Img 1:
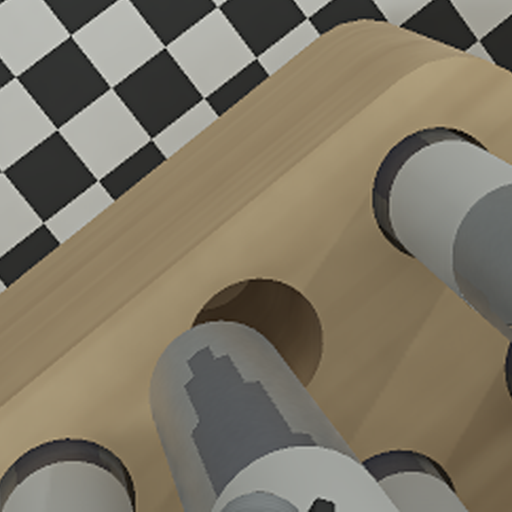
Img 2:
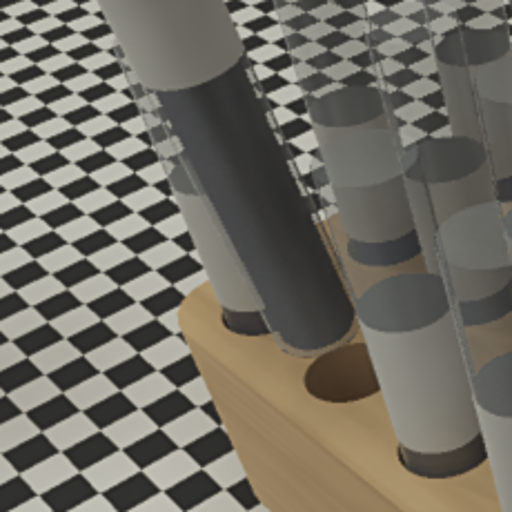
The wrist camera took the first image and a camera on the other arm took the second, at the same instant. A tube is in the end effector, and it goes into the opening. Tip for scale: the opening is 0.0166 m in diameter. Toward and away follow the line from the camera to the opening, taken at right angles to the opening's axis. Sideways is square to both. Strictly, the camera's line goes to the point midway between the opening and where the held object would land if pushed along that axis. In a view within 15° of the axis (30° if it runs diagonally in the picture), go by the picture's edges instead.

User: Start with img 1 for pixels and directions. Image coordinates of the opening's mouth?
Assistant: (255, 346)
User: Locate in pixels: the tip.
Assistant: (217, 388)
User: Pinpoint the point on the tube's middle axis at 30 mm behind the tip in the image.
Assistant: (261, 471)
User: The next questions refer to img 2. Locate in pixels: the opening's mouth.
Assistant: (350, 372)
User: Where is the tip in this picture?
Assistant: (321, 330)
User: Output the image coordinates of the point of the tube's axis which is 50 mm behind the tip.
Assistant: (186, 53)
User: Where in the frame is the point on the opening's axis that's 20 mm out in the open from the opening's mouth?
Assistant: (319, 279)
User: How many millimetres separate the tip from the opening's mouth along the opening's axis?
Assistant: 14.6 mm
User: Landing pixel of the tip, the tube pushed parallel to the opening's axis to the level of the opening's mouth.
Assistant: (345, 397)
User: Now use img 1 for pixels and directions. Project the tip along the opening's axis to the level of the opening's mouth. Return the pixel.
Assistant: (198, 346)
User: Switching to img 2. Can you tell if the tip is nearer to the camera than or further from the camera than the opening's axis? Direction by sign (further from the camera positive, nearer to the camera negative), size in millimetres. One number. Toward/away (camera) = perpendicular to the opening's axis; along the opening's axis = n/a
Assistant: -6.6
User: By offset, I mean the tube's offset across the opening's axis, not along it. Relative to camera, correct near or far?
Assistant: Far
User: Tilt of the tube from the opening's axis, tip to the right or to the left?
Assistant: right
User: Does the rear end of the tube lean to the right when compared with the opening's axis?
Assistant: no
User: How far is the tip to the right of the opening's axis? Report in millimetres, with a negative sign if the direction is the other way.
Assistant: -2.4
